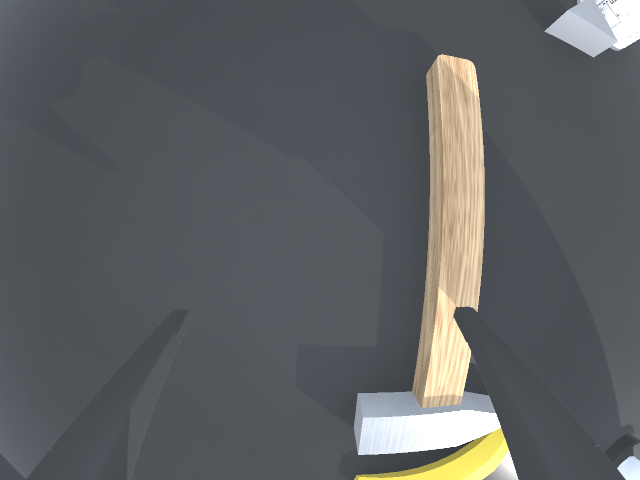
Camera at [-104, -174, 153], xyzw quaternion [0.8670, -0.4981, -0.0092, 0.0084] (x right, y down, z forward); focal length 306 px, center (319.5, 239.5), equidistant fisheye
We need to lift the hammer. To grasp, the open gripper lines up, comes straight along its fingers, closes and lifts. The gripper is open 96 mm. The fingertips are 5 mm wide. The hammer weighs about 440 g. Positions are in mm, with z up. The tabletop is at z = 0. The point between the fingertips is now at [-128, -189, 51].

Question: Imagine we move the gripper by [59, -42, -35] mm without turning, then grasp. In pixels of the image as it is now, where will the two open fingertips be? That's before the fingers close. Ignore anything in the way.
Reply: [363, 230] and [535, 230]

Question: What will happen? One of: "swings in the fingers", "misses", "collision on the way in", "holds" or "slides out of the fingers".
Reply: swings in the fingers
